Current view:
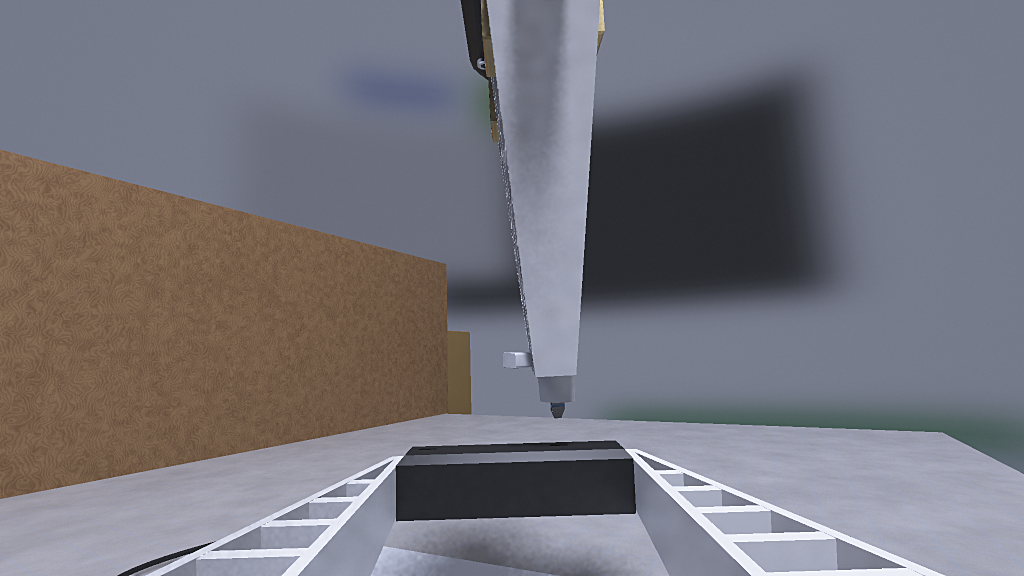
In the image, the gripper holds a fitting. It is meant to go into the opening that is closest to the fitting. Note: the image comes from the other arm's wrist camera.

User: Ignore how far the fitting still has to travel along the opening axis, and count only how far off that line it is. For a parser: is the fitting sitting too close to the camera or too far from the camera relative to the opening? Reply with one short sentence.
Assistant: It is too close to the camera.
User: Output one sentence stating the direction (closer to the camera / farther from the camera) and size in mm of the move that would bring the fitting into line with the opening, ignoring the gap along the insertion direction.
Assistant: Move it 1.7 mm farther from the camera.
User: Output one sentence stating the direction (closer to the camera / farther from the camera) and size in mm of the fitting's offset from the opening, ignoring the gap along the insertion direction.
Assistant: The fitting is 1.7 mm closer to the camera.
